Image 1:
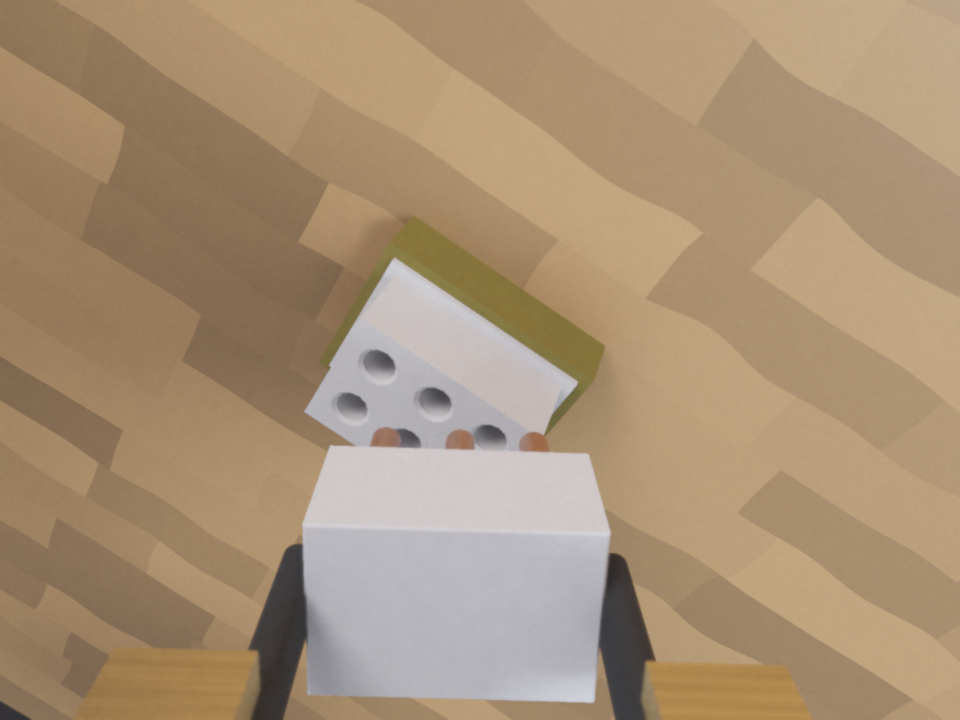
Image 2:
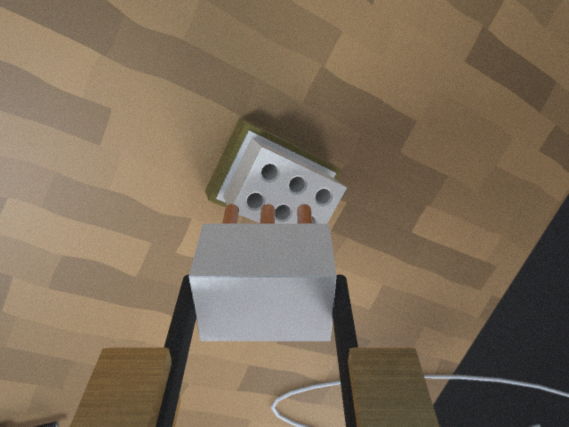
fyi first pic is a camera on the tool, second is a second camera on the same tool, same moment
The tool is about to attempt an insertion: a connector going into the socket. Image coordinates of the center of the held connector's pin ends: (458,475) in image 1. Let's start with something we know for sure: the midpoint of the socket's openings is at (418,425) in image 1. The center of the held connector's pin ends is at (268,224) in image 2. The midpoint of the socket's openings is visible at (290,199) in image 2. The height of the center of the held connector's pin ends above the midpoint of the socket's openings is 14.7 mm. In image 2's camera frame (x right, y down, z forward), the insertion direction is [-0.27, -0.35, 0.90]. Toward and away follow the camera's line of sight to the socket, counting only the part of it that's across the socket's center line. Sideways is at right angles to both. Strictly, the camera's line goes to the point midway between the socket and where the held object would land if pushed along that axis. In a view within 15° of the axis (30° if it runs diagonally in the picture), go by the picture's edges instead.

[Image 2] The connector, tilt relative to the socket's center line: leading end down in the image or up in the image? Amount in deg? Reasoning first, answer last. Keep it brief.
Leading end at (268,224)
30 mm back along its center line: (265,286)
If it were straight, that would be at (294,264)
The difference has a component of 21.9 px down in the image
At about 3.13 px/mm, that's 21.9 / 3.13 = 7.0 mm
Its rear end leans asin(7.0 / 30) = 13° that way, so its leading end points up in the image
Final answer: 13° up
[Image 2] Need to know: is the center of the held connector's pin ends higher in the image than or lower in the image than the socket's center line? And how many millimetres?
3.0 mm lower
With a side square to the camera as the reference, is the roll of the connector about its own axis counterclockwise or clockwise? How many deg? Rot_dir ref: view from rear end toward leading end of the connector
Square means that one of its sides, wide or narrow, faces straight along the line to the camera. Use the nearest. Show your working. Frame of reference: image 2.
Across its leading end, its midline runs from (228,224) to (308,224)
Square to the camera, that would run from (228,222) to (308,226)
So it's rolled about 4° counterclockwise
Final answer: 4° counterclockwise
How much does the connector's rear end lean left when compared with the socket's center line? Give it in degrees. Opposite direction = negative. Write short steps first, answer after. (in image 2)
Leading end at (268,224)
30 mm back along its center line: (265,286)
If it were straight, that would be at (294,264)
The difference has a component of 27.7 px left
At about 3.46 px/mm, that's 27.7 / 3.46 = 8.0 mm
Its rear end leans asin(8.0 / 30) = 15° that way, so its leading end points right
Final answer: 15
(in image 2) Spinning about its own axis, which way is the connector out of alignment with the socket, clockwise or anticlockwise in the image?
It's out anticlockwise.
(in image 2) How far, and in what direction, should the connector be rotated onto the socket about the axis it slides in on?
30 degrees clockwise
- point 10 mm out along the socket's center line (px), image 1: (399,457)
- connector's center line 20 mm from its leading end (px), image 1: (456,538)
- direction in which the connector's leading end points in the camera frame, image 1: [-0.01, -0.33, 0.94]
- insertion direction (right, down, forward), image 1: [0.28, -0.51, 0.81]
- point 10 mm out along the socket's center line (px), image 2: (298,208)
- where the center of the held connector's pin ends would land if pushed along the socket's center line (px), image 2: (258,209)
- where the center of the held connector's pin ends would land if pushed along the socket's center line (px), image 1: (483,424)
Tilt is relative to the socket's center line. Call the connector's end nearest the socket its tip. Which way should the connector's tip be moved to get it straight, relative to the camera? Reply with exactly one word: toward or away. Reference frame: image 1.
toward
